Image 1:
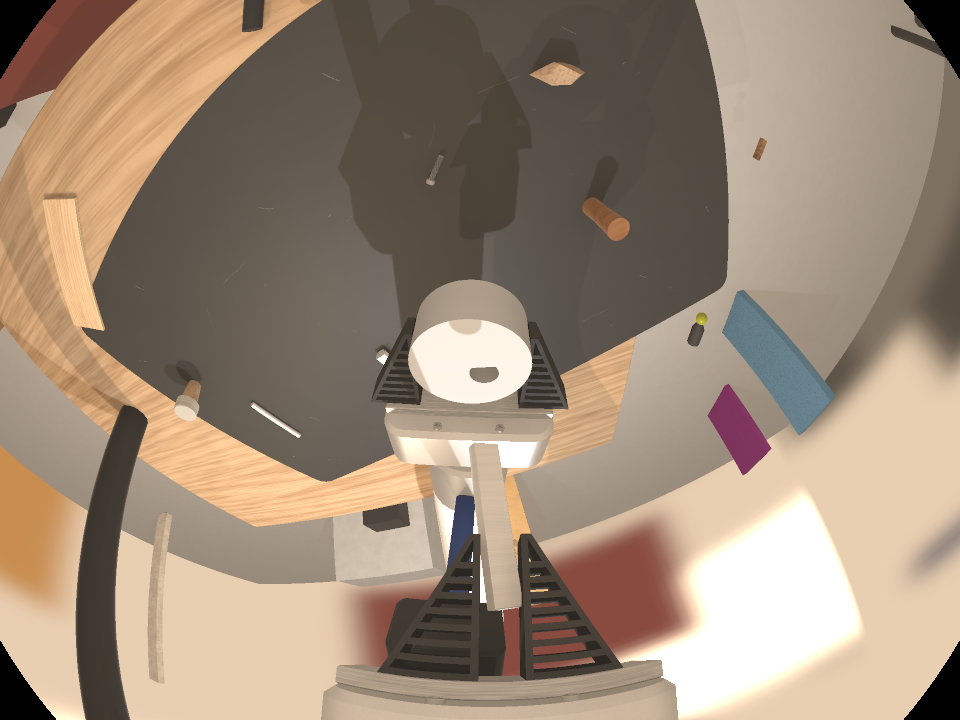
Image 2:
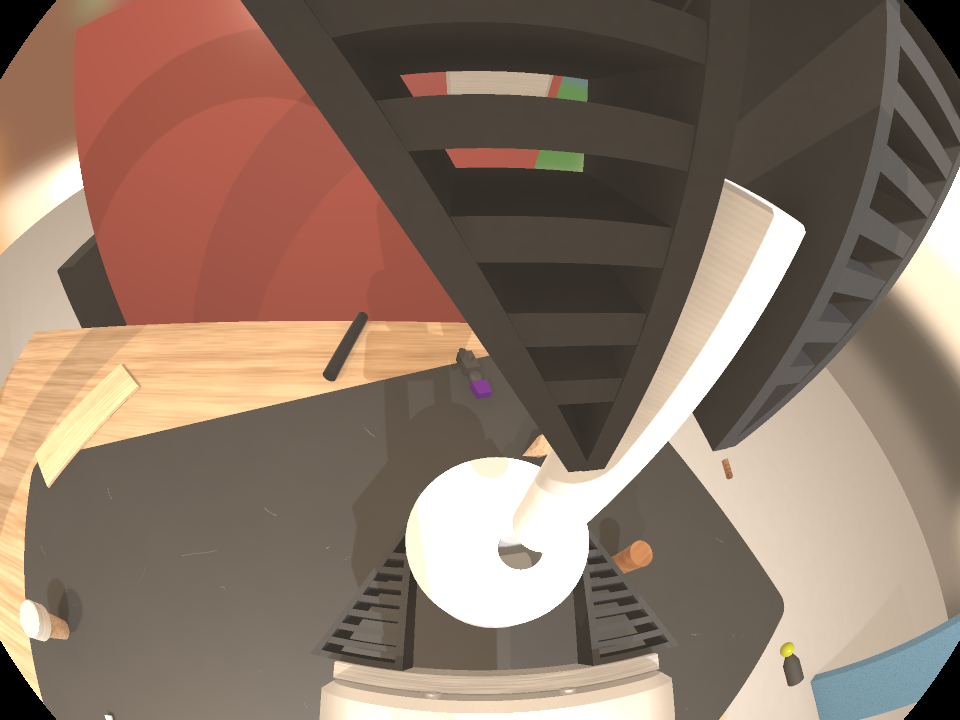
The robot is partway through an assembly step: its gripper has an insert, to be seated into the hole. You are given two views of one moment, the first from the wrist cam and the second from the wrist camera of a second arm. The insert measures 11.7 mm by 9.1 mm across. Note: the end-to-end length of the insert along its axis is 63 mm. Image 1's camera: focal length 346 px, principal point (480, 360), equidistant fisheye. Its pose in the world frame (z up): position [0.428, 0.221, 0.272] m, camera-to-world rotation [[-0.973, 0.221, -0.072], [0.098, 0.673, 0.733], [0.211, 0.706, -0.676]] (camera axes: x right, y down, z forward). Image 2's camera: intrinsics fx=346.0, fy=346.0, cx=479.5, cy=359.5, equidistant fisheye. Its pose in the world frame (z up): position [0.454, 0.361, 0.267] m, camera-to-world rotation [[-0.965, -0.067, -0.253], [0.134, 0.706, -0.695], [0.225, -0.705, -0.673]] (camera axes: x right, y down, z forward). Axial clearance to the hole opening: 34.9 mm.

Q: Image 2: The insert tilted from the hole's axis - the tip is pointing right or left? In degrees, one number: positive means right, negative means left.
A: -7
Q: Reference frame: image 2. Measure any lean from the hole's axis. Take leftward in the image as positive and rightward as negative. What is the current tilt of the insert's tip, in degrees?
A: 7°
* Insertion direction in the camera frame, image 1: [0.01, -0.73, 0.69]
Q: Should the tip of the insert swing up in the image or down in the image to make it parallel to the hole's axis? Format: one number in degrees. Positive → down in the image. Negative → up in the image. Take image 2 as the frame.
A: -1
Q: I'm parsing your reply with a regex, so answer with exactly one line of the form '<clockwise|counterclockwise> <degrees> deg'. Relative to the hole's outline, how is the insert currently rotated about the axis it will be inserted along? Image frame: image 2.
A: clockwise 23 deg
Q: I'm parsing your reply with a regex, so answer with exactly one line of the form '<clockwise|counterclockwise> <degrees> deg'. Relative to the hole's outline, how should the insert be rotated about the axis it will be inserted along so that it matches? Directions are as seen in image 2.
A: counterclockwise 23 deg
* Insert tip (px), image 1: (483, 447)
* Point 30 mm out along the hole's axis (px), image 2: (535, 514)
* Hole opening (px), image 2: (520, 548)
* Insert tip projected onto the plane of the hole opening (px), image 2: (521, 561)
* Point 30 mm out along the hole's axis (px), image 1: (483, 431)
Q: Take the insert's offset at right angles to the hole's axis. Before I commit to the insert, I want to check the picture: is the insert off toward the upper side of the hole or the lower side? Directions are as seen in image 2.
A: It's off toward the lower side in the picture.
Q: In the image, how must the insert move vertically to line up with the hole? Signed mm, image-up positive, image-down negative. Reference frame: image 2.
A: +4.2 mm
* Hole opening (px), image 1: (484, 373)
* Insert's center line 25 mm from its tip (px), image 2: (589, 463)
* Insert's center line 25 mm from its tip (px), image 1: (491, 506)
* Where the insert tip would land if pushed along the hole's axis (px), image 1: (483, 379)
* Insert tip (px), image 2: (541, 524)
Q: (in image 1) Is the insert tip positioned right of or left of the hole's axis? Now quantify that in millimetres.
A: 0.1 mm left
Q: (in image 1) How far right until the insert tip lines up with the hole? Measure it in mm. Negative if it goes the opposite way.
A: 0.1
